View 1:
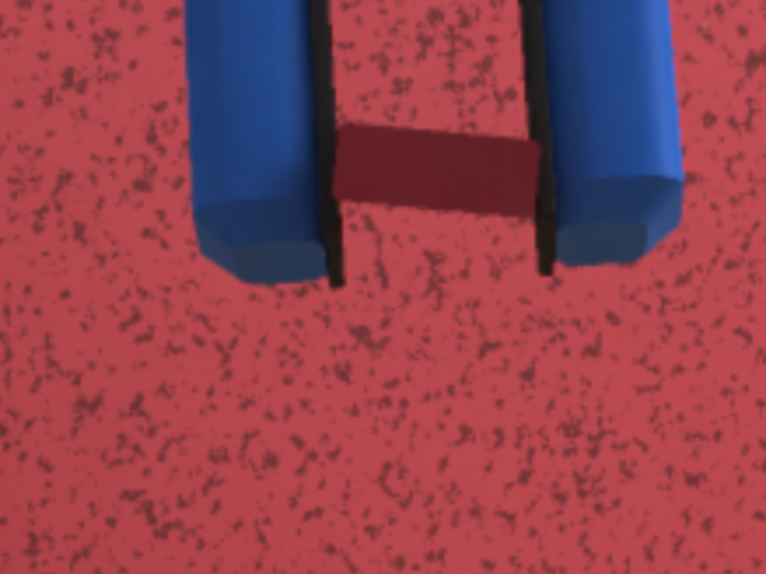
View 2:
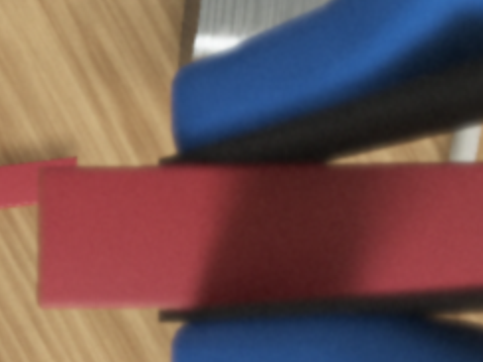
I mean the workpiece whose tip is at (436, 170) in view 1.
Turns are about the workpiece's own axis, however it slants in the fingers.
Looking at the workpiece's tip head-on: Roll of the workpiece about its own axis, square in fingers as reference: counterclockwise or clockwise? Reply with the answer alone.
clockwise

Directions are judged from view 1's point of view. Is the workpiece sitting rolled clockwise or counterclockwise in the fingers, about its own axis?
clockwise

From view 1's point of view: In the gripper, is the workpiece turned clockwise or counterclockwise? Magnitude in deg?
clockwise, 8.8 degrees
